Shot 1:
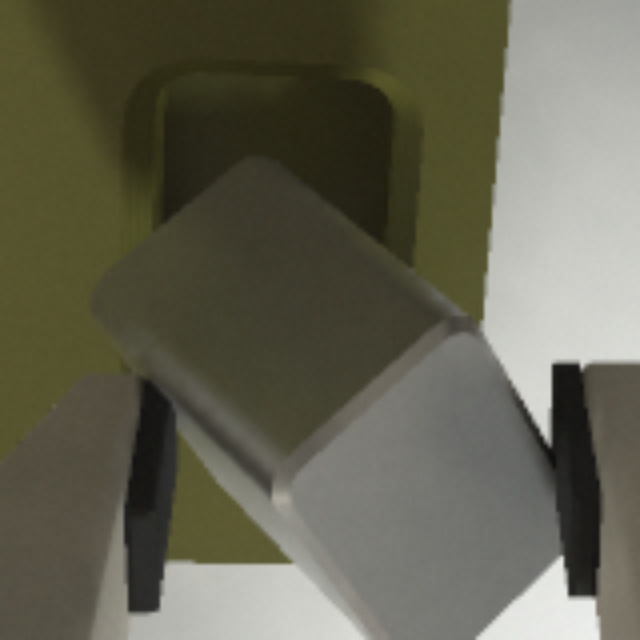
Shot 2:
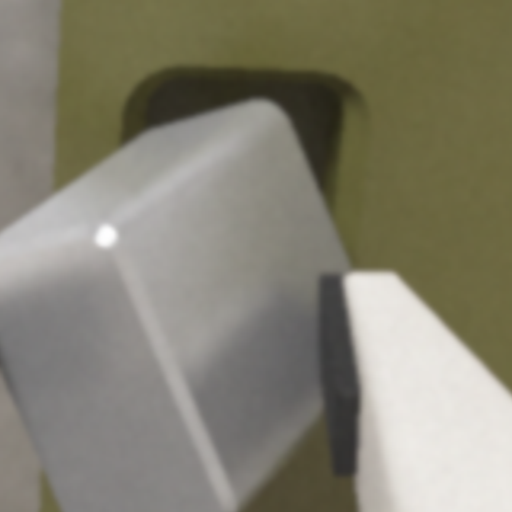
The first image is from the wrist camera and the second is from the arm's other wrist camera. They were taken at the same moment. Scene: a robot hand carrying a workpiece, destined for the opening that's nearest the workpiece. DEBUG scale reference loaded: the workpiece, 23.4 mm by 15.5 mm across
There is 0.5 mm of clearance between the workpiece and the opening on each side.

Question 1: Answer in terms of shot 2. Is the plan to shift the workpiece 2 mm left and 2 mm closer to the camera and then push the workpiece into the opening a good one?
Not yet. That move goes the wrong way. Swing the workpiece's tail end 32 degrees right and 6 degrees farther from the camera, pivoting on its leading end. Roll it 31 degrees clockwise, as seen from its tail end. Move the workpiece 2 mm left and 2 mm farther from the camera. Then guide it straight in.

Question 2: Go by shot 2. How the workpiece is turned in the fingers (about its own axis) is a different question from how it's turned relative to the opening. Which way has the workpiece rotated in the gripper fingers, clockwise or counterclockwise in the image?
Counterclockwise

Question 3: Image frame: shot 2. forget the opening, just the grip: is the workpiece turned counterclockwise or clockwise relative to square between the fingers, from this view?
counterclockwise

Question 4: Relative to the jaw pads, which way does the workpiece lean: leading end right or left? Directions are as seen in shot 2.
right

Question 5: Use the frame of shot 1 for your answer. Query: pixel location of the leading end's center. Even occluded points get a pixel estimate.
[243, 322]

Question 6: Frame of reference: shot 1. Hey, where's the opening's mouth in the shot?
[269, 244]

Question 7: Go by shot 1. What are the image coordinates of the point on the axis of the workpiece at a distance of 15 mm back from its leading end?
[361, 432]

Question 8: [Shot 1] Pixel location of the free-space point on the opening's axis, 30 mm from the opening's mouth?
[248, 497]

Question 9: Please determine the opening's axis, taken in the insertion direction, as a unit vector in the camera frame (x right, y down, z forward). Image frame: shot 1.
[-0.10, -0.37, 0.92]

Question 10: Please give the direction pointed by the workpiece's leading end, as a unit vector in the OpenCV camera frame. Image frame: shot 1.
[-0.61, -0.35, 0.71]

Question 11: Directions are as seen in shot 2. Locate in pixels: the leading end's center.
[261, 244]

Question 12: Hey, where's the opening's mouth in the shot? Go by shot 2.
[239, 220]

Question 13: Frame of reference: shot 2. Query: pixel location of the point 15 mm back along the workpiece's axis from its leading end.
[162, 331]

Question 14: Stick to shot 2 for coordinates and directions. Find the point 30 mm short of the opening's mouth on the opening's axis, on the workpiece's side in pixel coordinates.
[256, 442]

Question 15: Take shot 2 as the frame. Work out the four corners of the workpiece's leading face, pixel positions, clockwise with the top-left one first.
[142, 139], [278, 100], [384, 352], [245, 379]

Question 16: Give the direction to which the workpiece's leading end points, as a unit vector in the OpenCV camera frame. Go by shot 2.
[0.44, -0.28, 0.85]

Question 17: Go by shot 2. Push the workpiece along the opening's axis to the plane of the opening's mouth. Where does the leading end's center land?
[257, 199]

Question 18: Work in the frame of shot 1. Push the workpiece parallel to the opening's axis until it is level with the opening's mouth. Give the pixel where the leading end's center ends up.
[248, 269]
